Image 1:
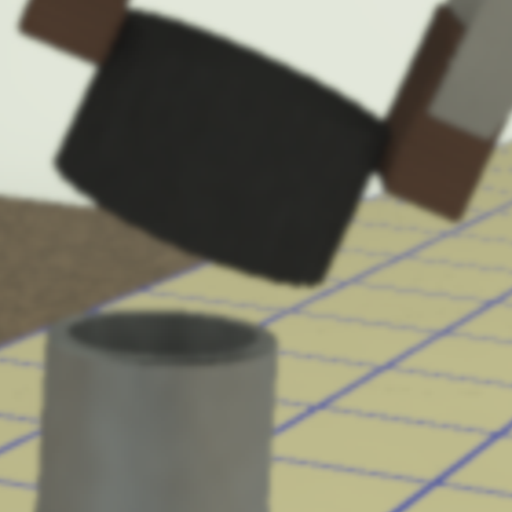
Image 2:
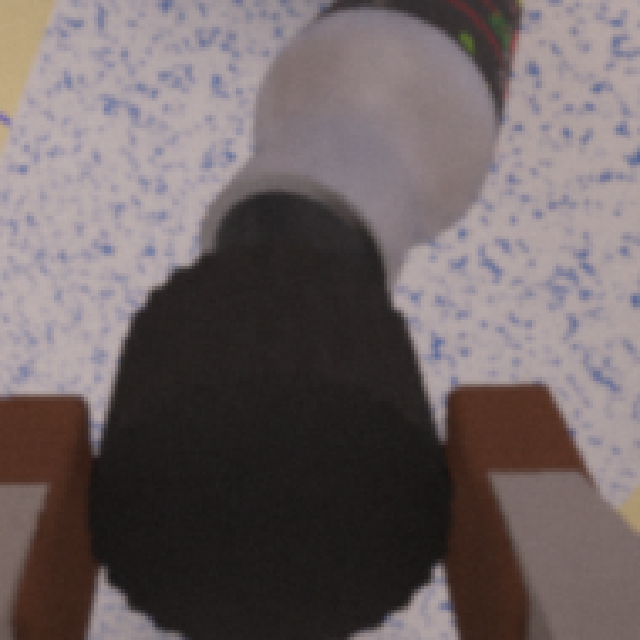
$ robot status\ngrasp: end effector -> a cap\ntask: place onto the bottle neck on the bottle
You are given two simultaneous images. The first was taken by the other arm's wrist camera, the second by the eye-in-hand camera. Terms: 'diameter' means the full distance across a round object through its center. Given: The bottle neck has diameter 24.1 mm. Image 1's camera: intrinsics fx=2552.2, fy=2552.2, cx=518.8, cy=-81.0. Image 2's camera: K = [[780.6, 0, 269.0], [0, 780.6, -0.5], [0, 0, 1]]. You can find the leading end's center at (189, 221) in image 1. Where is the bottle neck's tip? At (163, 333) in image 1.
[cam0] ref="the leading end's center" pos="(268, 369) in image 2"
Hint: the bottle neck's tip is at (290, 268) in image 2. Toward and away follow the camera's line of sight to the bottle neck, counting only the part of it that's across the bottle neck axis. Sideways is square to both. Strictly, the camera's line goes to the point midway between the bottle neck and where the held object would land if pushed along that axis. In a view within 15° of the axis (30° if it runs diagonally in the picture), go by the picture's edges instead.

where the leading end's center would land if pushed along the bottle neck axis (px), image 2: (305, 297)
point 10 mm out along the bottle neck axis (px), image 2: (259, 320)
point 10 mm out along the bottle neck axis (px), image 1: (168, 238)
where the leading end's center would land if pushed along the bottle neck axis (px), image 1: (181, 341)
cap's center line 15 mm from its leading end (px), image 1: (250, 88)

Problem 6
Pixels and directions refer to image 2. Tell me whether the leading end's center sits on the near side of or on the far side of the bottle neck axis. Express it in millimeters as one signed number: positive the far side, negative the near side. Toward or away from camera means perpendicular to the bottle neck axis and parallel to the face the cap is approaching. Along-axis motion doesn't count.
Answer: 2.4

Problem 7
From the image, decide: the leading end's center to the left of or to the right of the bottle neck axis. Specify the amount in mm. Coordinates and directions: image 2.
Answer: right, 3.2 mm

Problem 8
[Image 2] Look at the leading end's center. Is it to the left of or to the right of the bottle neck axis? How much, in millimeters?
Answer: right, 3.2 mm
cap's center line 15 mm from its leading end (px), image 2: (270, 500)
